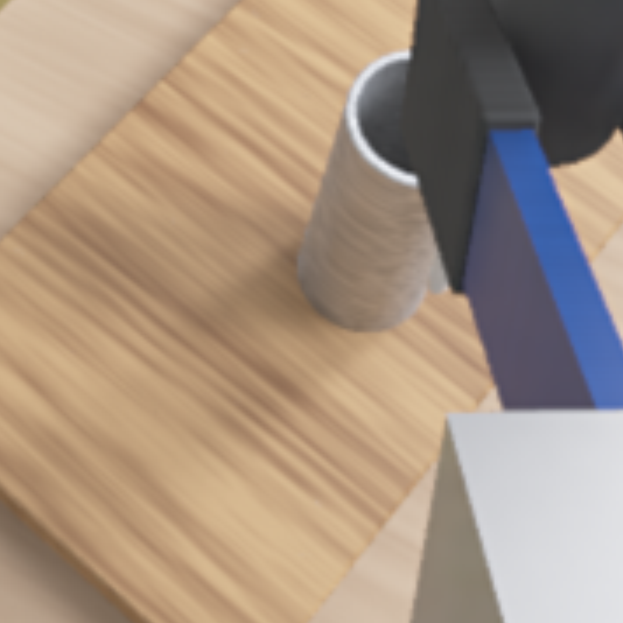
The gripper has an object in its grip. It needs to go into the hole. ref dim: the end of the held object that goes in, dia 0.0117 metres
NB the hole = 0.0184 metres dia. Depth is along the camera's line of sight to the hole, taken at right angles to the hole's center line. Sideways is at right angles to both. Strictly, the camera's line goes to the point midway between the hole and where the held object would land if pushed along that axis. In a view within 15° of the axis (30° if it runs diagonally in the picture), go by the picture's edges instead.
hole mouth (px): (424, 116)
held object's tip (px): (436, 285)
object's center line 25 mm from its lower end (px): (480, 200)
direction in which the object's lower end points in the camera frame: [-0.01, 0.51, 0.86]
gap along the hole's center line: 1.1 mm
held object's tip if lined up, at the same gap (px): (426, 112)
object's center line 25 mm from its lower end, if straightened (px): (480, 200)
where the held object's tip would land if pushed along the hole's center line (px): (434, 288)
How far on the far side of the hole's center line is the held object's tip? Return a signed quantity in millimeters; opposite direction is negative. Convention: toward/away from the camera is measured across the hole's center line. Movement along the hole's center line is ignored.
-22.3
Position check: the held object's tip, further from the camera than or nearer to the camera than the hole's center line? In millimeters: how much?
22.3 mm nearer
